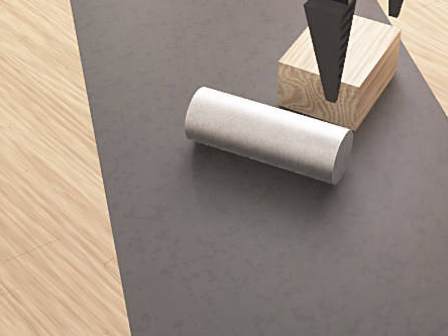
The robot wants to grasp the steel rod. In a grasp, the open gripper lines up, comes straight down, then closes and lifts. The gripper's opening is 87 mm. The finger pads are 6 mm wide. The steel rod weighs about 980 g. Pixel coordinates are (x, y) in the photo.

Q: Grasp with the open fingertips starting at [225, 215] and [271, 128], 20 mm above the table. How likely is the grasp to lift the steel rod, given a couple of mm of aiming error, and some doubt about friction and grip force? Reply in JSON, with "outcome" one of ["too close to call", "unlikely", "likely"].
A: {"outcome": "unlikely"}
